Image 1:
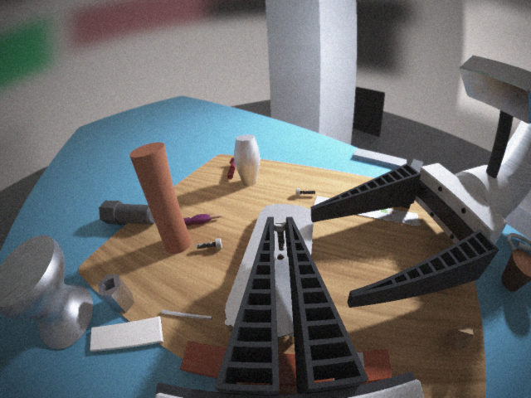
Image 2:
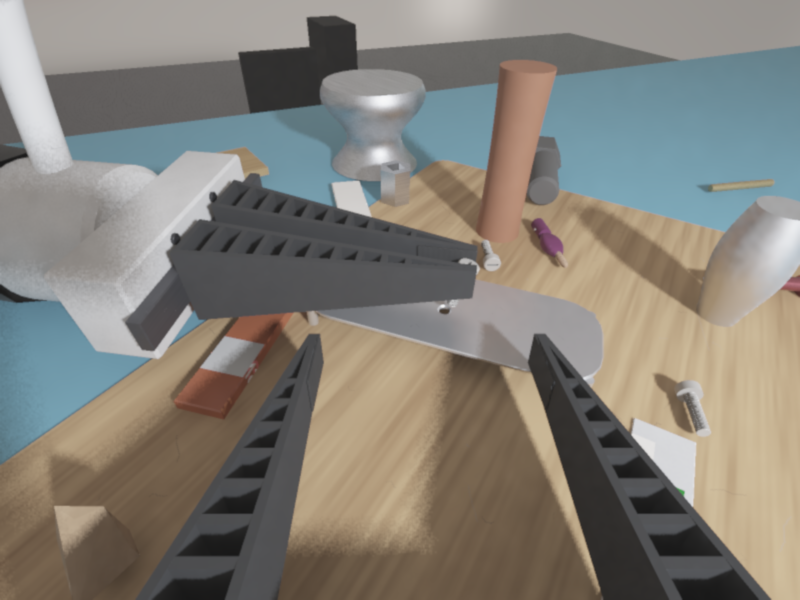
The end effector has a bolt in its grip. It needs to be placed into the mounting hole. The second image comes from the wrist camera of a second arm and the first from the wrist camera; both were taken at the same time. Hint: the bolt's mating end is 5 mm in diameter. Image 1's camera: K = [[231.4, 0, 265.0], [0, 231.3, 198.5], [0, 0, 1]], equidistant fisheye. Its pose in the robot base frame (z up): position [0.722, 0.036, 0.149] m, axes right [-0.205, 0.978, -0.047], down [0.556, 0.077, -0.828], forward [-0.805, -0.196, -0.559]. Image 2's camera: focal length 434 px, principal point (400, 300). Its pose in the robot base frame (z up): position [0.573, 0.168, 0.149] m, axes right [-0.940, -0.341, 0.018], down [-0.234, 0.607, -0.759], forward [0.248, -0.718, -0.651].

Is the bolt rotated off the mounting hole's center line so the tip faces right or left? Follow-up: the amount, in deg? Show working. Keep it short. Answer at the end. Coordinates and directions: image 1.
Tip at (282, 249)
20 mm back along its center line: (279, 226)
If it were straight, that would be at (282, 230)
The difference has a component of 2.1 px left
At about 1.38 px/mm, that's 2.1 / 1.38 = 1.5 mm
Its tail end leans asin(1.5 / 20) = 4° that way, so its tip points right
Answer: Right, 4°
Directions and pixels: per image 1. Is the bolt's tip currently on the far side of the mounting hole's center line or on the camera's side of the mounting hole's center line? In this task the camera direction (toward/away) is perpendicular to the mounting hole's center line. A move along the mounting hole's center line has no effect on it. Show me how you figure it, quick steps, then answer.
Image 1: tip at (282, 249), mounting hole at (280, 256)
Image 2: tip at (451, 303), mounting hole at (444, 309)
Let g be the gap along the axis, d the offset away from image 1's camera, and s the offset to the right in image 1
s ≈ 1.3 mm
In image 1 it looks 5.9 mm out along the axis: 0.66 g + 0.75 d = 5.9
In image 2 it looks 2.9 mm across the axis (right is positive): 1.0 d - 0.04 s = 2.9
Solving: g = 5.6 mm, d = 3.0 mm
Answer: Far side
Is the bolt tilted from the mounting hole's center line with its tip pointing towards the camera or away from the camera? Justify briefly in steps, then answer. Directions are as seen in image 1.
If it were straight, the bolt would be seen about 43° from end-on
It's seen about 57° from end-on
Its tail end leans 57 - 43 = 14° away from the camera, so its tip points towards the camera
Answer: Towards
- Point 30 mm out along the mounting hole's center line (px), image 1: (280, 228)
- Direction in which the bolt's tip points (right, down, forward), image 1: [0.11, 0.93, 0.34]
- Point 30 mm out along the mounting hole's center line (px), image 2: (450, 257)
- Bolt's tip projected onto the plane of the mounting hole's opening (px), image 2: (450, 312)
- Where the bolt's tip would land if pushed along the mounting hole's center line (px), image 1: (282, 254)
